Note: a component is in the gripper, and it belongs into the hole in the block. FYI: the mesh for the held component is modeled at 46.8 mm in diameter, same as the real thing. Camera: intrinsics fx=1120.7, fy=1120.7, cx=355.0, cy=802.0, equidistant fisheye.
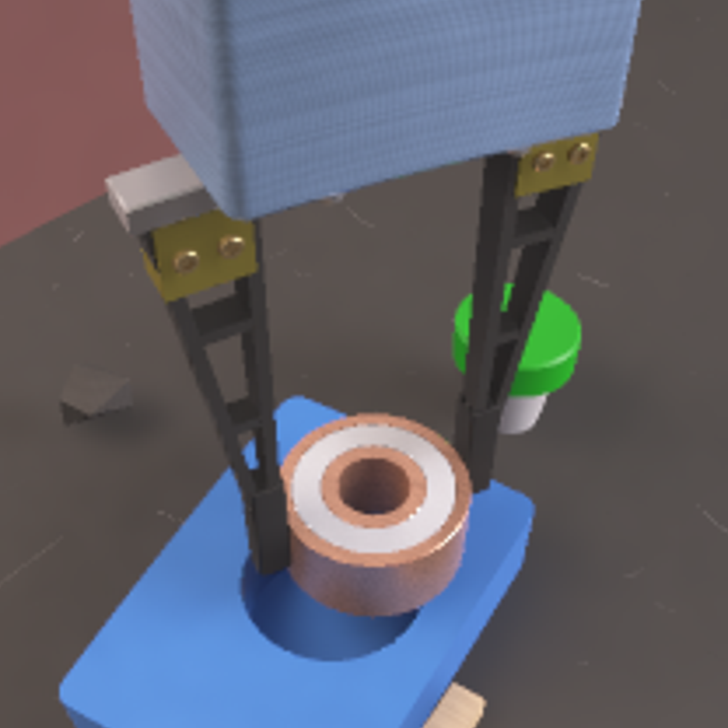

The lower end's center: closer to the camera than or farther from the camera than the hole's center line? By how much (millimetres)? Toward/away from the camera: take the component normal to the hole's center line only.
farther, 9.5 mm
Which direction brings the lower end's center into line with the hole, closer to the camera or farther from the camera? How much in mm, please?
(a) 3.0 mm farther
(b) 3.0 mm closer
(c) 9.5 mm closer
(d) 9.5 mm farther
c
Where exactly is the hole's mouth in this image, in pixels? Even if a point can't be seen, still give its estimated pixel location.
(332, 580)
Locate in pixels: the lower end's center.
(372, 539)
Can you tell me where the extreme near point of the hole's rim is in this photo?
(332, 660)
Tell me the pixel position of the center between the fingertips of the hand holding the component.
(372, 520)
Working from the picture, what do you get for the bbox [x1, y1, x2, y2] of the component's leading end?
[282, 469, 463, 616]
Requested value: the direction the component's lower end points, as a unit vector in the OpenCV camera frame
[0.00, 0.37, 0.93]
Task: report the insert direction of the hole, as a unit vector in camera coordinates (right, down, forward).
[0.00, 0.37, 0.93]
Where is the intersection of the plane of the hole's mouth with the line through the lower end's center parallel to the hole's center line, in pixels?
(372, 550)
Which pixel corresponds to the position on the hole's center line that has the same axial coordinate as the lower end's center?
(332, 570)
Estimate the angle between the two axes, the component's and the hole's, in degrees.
0°
